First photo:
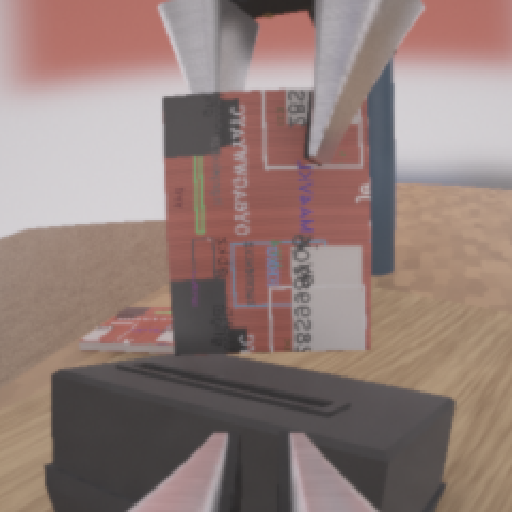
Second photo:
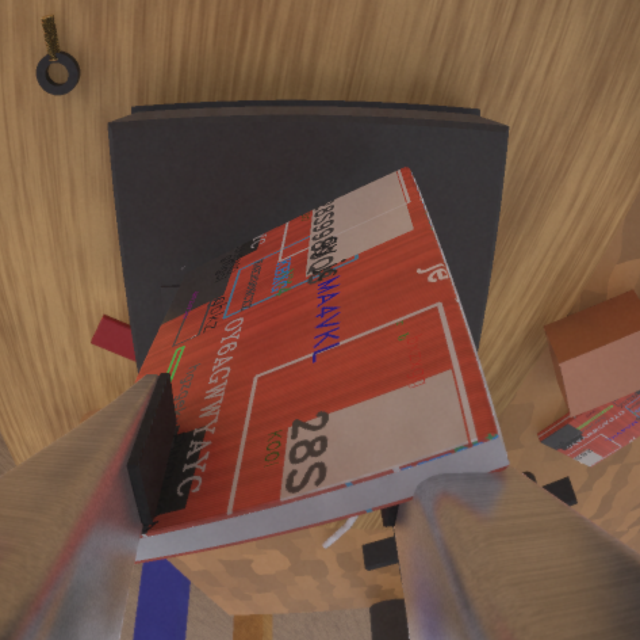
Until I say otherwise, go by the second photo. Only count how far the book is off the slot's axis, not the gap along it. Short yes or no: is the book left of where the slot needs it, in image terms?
No
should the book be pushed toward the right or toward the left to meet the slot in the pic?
toward the left
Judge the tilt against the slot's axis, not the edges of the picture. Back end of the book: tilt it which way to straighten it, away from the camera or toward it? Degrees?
Toward the camera, 7°
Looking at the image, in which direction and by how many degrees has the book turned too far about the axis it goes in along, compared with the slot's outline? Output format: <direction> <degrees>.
counterclockwise 29
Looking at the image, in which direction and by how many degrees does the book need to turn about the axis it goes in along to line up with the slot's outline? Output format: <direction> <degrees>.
clockwise 29
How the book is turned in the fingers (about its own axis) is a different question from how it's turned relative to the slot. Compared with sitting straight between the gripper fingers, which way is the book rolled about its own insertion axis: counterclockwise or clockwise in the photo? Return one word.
counterclockwise
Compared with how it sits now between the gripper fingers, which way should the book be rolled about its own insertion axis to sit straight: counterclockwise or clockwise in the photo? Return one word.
clockwise
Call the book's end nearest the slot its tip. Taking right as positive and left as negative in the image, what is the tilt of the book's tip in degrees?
5°
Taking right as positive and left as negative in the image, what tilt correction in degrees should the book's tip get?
-5°
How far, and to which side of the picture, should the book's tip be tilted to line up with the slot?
5° to the left
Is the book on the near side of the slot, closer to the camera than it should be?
Yes
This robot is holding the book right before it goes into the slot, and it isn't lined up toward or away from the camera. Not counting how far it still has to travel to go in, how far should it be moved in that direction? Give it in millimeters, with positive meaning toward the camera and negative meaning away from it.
-29 mm
